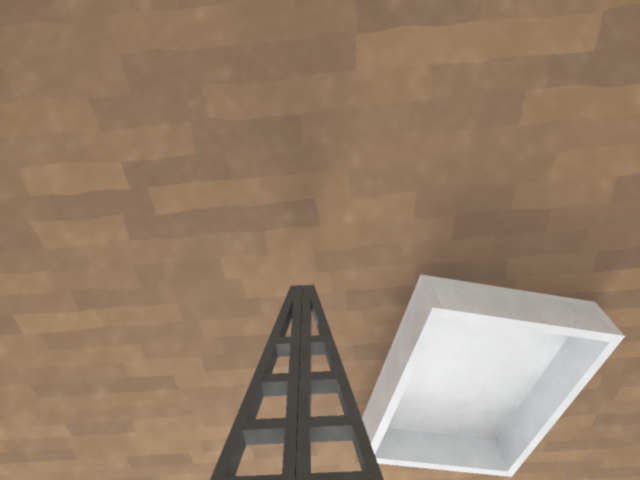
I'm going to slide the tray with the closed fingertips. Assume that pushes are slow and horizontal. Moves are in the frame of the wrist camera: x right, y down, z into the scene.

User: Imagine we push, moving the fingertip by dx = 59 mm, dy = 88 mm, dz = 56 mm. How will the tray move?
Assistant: It slides, and turns counterclockwise by about 30° (seen from above).

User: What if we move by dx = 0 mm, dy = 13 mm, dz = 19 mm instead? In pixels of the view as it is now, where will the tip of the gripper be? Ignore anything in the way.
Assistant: (304, 316)

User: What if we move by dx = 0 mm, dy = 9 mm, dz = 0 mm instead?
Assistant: (302, 312)
